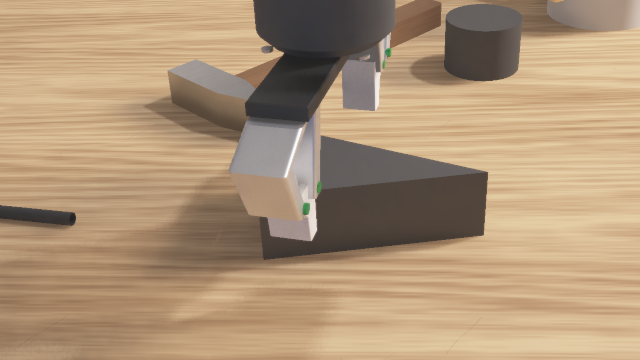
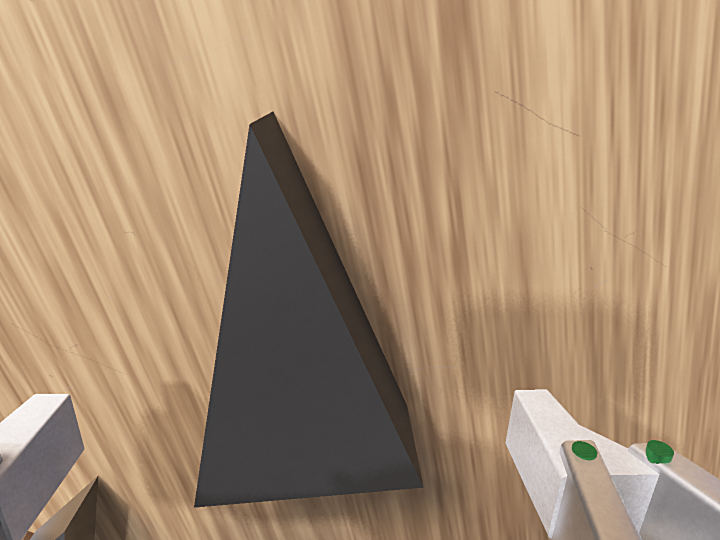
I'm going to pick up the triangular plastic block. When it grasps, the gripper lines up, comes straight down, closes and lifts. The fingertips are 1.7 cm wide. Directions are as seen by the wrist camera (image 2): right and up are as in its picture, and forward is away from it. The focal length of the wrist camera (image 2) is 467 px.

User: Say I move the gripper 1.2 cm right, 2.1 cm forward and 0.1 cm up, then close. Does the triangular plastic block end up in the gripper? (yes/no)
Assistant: yes
